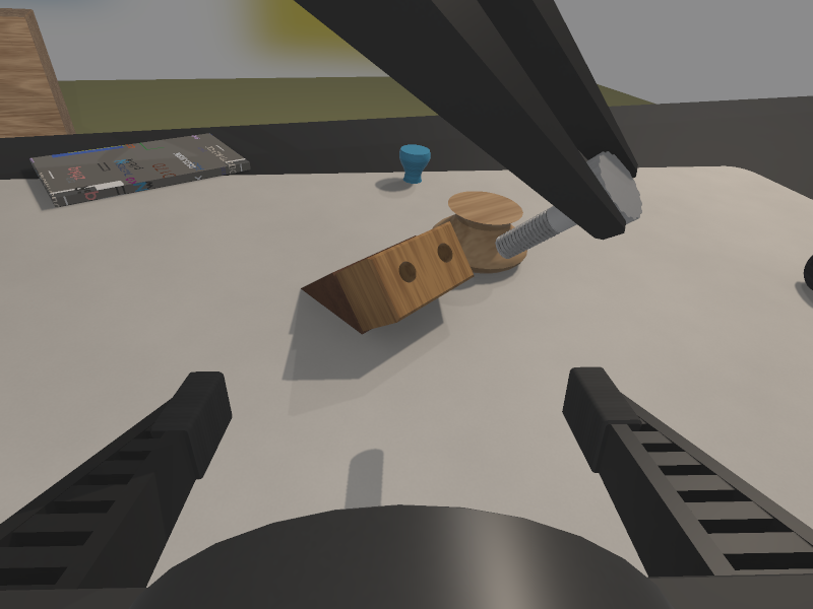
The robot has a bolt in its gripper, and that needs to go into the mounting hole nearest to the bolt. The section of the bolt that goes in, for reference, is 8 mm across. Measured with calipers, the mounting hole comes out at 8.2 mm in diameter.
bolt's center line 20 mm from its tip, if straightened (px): [557, 228]
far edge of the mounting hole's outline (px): [415, 269]
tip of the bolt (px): [503, 247]
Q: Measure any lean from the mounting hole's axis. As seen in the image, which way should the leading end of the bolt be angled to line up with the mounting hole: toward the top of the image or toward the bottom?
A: top
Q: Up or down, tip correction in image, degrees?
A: Up 7°
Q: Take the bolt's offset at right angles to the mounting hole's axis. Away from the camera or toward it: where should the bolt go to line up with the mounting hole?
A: Toward it
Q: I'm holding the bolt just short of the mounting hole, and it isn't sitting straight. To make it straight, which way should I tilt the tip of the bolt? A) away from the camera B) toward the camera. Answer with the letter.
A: A
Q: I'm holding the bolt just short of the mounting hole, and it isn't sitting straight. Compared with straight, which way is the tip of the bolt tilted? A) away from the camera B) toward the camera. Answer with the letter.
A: B
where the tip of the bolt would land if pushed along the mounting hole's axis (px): [422, 277]
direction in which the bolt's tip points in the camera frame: [-0.60, 0.31, 0.74]
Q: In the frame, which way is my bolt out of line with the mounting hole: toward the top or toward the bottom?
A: bottom
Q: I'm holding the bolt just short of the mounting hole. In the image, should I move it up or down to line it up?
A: up
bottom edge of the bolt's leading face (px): [508, 258]
